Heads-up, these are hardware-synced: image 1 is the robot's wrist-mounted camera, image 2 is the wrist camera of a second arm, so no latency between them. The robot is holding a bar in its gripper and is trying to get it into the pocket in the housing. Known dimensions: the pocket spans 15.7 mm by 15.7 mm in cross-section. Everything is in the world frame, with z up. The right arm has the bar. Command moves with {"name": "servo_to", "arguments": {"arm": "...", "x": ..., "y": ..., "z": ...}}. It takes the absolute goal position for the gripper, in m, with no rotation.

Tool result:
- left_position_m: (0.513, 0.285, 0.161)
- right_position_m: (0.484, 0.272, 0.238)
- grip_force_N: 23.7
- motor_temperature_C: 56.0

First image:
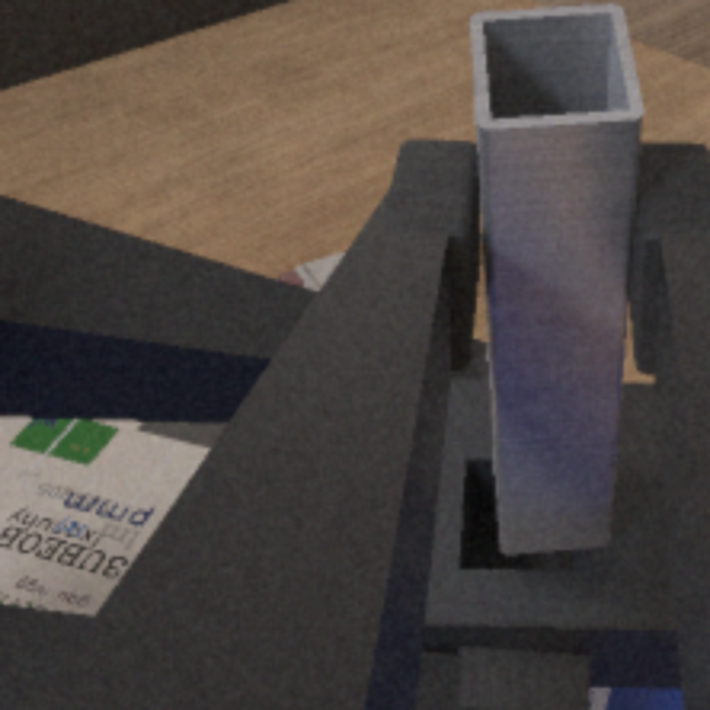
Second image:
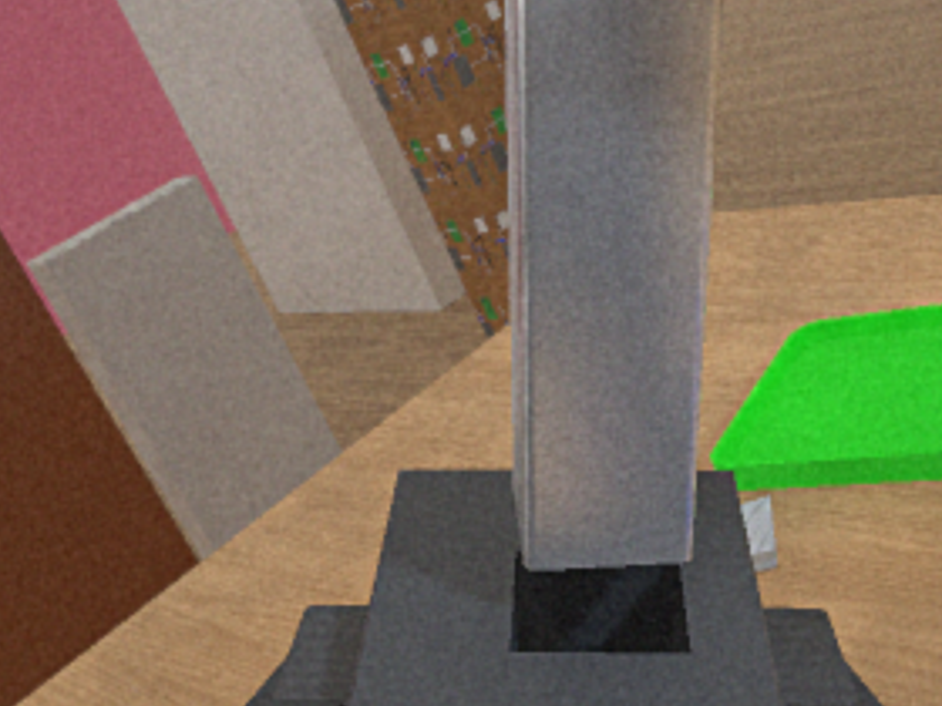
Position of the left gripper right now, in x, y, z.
(0.513, 0.285, 0.161)
